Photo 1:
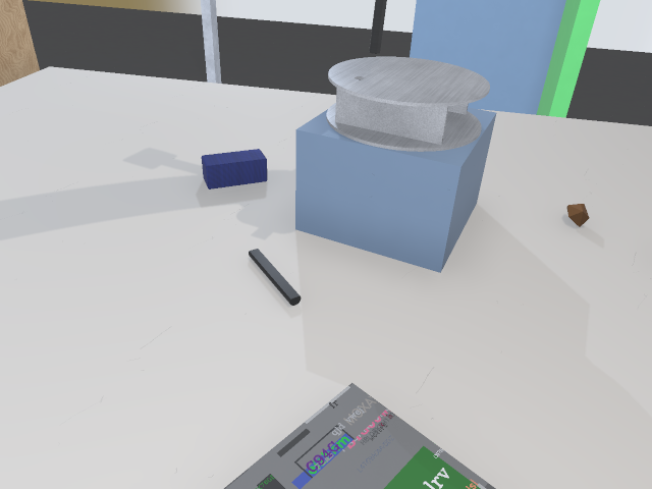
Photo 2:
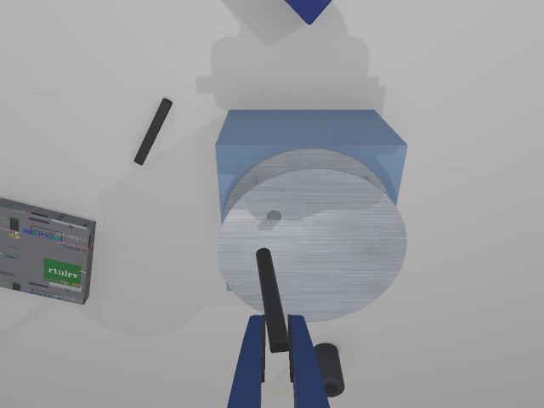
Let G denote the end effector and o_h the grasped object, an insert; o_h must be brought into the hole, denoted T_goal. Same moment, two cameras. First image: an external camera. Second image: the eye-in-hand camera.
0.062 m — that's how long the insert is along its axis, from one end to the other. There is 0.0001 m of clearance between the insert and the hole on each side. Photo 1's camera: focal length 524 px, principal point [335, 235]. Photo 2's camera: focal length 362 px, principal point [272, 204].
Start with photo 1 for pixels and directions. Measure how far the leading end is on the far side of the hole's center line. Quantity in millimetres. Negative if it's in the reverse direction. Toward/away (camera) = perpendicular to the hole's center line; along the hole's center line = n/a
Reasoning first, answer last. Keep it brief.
Photo 1: leading end at [374, 53], hole at [360, 78]
Photo 2: leading end at [263, 253], hole at [274, 216]
Let g be the gap along the axis, d the offset away from photo 1's camera, and s the offset to the right in photo 1
s ≈ 8.6 mm
In photo 1 it looks 16.7 mm out along the axis: 0.96 g + 0.27 d = 16.7
In photo 2 it looks -6.1 mm across the axis (right is positive): 0.94 d + 0.35 s = -6.1
Solving: g = 20.1 mm, d = -9.7 mm
Answer: -9.7
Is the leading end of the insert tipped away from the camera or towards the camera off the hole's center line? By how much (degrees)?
7° towards
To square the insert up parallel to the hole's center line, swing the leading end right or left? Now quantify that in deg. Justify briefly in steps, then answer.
Leading end at [374, 53]
30 mm back along its center line: [381, 4]
If it were straight, that would be at [379, 4]
The difference has a component of 2.2 px right
At about 1.56 px/mm, that's 2.2 / 1.56 = 1.4 mm
Its tail end leans asin(1.4 / 30) = 3° that way, so its leading end points left
Answer: 3° right
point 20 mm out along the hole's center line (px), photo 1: [362, 48]
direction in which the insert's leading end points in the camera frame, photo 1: [-0.10, 0.90, 0.43]
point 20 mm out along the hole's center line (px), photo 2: [274, 236]
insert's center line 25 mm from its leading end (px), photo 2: [268, 285]
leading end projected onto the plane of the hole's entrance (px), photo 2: [263, 233]
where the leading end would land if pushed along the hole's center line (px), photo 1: [372, 82]
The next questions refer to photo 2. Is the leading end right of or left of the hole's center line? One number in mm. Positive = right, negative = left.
-5.8
